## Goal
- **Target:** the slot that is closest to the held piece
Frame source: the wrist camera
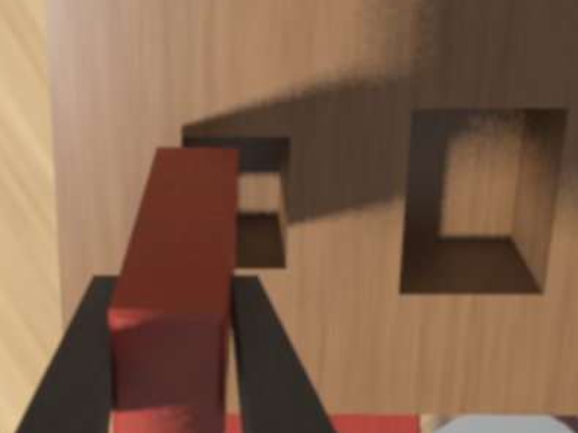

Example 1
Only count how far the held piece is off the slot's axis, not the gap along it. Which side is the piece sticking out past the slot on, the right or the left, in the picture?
left
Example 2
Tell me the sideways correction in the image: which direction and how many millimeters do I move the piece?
Right, 7 mm
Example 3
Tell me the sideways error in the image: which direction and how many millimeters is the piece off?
Left, 7 mm
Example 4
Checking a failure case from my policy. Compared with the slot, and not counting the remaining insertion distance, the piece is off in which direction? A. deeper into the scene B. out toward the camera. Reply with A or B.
B
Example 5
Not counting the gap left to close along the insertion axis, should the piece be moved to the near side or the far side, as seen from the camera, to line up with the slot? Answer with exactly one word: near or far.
far
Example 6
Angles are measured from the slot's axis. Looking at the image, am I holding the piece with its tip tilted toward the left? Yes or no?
No
